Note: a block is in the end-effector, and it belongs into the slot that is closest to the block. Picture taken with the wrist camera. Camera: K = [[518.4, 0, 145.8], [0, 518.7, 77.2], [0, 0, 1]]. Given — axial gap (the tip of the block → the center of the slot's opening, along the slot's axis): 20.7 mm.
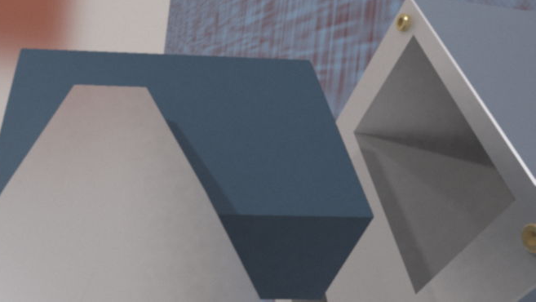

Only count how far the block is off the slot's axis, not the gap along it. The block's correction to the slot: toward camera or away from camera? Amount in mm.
Toward camera, 7 mm.
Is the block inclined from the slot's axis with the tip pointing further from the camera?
No
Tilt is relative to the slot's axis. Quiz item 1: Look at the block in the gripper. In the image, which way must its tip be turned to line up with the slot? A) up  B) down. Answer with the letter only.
B
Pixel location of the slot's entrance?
(414,157)
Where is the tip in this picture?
(316,174)
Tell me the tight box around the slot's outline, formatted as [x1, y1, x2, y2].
[353, 34, 516, 294]
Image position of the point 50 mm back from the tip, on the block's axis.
(115,168)
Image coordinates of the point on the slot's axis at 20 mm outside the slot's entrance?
(334,148)
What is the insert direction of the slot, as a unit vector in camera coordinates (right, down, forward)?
[0.99, 0.12, 0.09]
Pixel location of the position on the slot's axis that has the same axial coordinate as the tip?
(332,148)
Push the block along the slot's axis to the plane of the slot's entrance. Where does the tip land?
(395,182)
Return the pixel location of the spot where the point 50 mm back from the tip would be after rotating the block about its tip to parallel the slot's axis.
(117,152)
